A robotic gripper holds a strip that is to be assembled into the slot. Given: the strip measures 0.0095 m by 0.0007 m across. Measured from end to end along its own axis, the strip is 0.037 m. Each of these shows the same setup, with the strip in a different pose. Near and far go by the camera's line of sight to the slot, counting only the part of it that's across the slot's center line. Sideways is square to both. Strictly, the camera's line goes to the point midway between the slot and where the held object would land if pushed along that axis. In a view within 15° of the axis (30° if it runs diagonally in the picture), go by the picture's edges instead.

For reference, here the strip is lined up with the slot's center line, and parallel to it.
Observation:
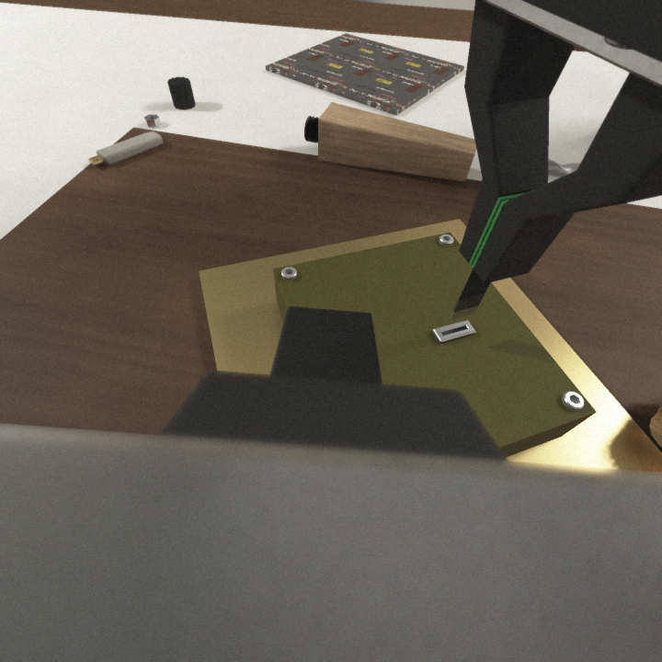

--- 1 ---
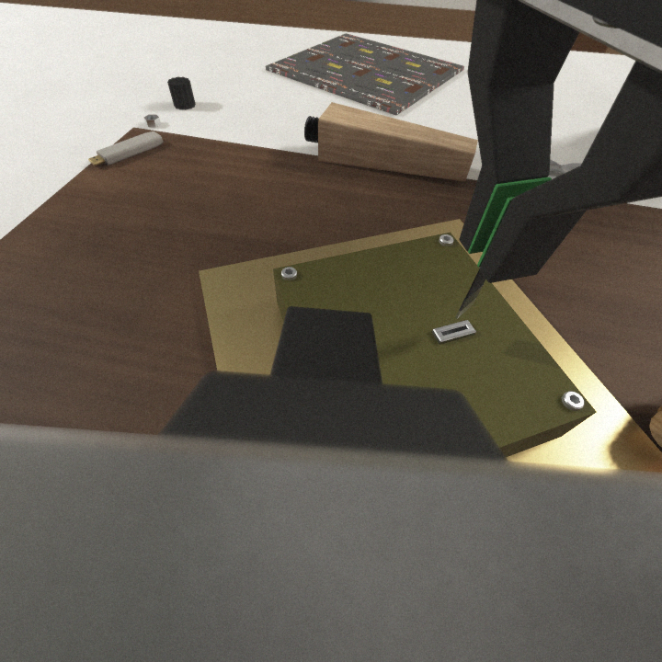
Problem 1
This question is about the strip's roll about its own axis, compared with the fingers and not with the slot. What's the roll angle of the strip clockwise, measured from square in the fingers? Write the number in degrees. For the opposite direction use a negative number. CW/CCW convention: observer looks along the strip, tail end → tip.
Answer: -29
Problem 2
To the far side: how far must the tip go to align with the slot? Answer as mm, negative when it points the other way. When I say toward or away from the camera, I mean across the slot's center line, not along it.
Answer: 0.0
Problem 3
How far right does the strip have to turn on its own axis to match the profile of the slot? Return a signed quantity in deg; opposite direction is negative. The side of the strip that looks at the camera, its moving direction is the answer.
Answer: -24
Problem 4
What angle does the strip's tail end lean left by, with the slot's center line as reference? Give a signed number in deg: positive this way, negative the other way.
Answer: 0
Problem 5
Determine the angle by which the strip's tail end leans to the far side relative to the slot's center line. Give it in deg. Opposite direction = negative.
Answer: 0
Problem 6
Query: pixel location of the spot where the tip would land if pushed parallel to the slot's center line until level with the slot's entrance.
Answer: (454, 329)
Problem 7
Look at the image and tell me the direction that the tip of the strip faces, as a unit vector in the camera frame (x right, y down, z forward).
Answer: [-0.03, 0.59, 0.81]
